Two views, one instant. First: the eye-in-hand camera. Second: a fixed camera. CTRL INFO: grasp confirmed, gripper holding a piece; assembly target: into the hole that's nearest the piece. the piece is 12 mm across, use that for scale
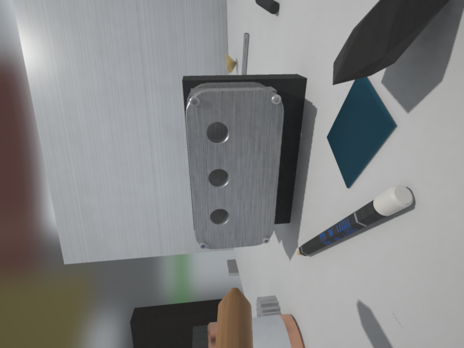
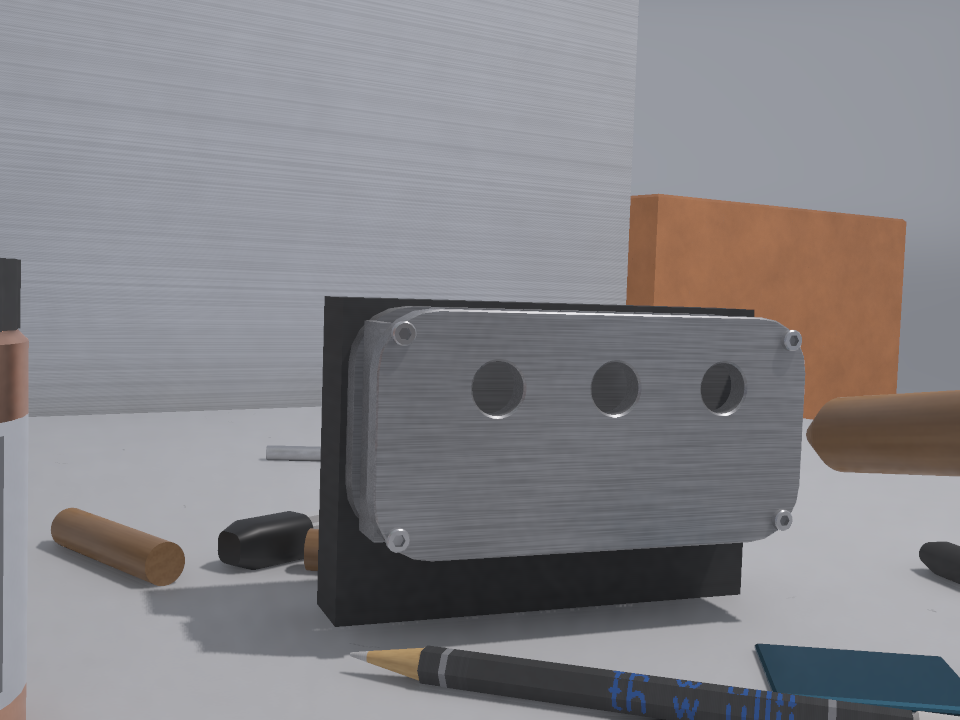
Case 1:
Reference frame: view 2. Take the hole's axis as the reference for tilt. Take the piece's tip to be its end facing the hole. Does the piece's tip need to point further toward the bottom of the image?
No
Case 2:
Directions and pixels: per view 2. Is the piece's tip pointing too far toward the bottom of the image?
Yes
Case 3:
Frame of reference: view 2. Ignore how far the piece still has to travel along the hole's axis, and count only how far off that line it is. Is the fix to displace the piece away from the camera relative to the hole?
Yes
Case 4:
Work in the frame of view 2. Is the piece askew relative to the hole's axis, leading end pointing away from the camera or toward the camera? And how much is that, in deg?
2° away
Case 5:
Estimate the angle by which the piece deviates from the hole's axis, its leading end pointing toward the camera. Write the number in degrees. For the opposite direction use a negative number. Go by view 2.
-2
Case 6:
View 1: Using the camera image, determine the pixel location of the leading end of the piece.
[235, 290]
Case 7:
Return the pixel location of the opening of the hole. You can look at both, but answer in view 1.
[218, 178]
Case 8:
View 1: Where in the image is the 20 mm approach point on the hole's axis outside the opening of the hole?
[221, 195]
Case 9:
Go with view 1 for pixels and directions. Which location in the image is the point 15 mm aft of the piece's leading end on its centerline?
[234, 328]
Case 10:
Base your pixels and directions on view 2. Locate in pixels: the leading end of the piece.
[815, 434]
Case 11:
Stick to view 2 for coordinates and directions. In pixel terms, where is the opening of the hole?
[616, 388]
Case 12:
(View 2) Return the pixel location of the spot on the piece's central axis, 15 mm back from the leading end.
[878, 434]
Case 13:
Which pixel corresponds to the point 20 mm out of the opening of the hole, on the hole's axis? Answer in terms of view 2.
[659, 397]
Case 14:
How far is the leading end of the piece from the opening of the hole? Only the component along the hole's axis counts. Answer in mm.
81 mm
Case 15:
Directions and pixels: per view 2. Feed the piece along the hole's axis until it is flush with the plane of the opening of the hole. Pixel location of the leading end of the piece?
[593, 387]
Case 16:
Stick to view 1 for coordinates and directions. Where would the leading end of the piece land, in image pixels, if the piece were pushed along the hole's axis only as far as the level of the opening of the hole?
[218, 186]
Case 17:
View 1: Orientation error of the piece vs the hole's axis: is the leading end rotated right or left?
right
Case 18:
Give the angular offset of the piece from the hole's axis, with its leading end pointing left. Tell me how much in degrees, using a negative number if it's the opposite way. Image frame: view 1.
-8
